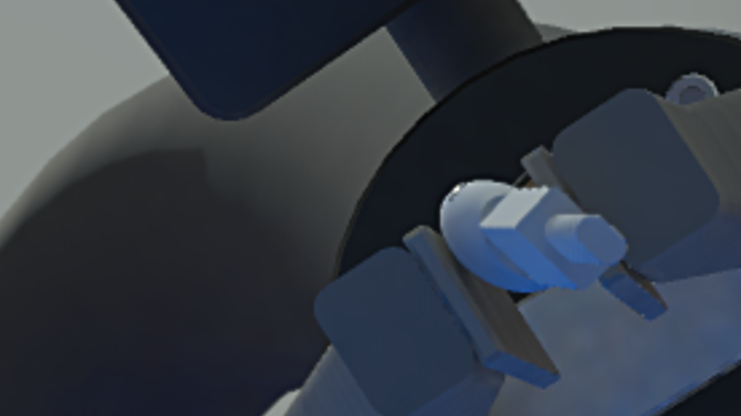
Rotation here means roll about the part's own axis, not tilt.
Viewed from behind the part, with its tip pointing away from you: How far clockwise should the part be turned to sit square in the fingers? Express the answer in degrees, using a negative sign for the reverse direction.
-13
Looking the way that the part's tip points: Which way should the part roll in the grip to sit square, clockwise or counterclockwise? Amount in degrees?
counterclockwise, 13°
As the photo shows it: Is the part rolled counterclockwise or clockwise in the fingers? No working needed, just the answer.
counterclockwise
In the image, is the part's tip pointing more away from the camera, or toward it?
toward
